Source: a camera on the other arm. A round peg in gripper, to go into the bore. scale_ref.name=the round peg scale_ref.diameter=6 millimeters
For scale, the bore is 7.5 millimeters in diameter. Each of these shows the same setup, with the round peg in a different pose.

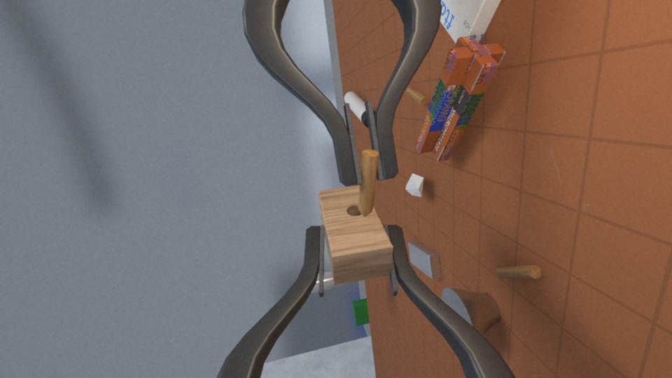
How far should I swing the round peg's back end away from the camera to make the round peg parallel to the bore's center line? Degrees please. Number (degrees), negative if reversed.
-1
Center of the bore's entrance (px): (355, 210)

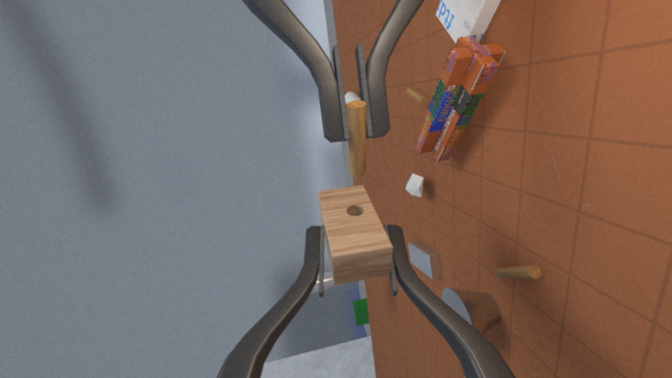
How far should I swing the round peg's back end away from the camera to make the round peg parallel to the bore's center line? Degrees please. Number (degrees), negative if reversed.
4
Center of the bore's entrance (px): (355, 210)
